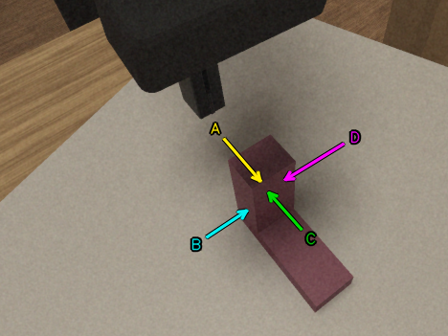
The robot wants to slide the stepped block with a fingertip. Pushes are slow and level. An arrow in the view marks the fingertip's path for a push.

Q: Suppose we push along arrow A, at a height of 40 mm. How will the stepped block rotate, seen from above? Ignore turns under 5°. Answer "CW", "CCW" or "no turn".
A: no turn
